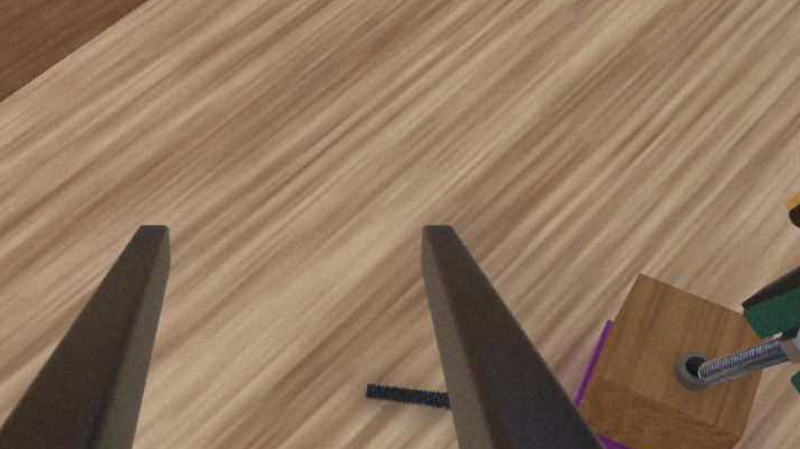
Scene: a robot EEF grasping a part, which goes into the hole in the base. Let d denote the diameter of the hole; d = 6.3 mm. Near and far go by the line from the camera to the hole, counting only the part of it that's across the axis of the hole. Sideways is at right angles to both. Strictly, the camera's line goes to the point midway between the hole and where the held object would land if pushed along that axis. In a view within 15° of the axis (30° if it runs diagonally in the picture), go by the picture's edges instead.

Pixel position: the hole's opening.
(697, 367)

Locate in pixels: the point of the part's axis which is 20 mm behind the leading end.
(752, 359)

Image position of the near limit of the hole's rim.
(691, 375)

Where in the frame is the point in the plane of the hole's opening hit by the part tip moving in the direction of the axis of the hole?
(704, 378)

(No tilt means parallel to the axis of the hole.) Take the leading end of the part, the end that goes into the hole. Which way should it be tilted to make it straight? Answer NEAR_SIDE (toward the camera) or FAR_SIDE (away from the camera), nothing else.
NEAR_SIDE

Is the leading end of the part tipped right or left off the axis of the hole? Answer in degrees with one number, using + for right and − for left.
-17

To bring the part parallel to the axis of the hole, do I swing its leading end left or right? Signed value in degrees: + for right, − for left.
17

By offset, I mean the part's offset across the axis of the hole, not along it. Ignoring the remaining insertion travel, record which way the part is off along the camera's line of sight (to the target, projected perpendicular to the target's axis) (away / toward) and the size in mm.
Toward, 2 mm

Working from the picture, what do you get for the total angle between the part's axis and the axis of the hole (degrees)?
18
